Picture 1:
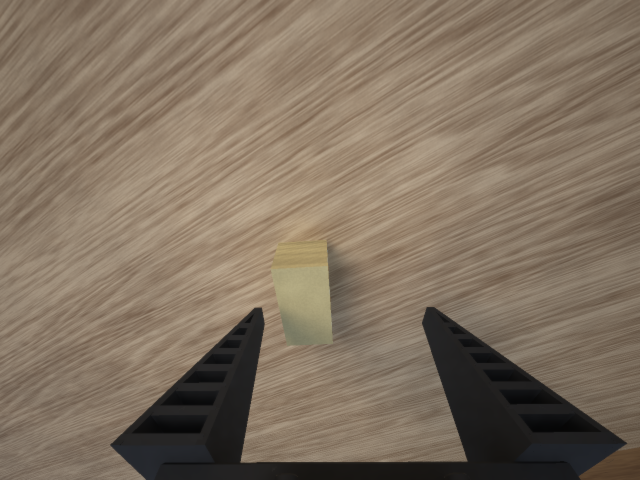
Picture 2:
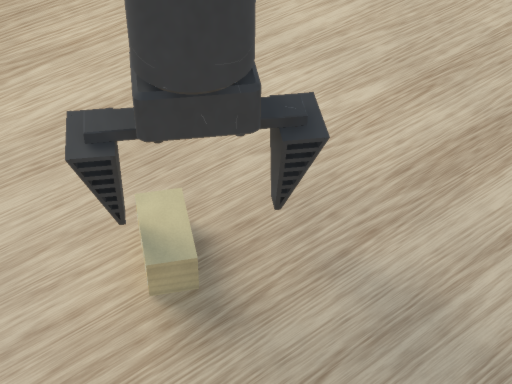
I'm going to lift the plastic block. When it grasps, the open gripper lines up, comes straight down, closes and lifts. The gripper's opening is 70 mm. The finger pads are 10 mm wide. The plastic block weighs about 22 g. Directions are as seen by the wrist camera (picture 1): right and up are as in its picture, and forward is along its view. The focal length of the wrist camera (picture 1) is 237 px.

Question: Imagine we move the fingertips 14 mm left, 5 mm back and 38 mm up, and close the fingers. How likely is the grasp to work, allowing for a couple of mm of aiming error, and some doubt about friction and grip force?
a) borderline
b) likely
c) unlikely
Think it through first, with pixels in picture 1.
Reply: Open fingertips: (227, 228) and (396, 227)
Their height above the table: 11 mm
Way in: clear.
Between the pads: nothing. They close 7 mm to the side of it.
Answer: c

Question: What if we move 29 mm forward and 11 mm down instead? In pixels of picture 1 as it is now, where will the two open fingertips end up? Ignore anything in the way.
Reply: (275, 319) and (401, 319)

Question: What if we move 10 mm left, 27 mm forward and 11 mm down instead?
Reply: (257, 320) and (385, 320)
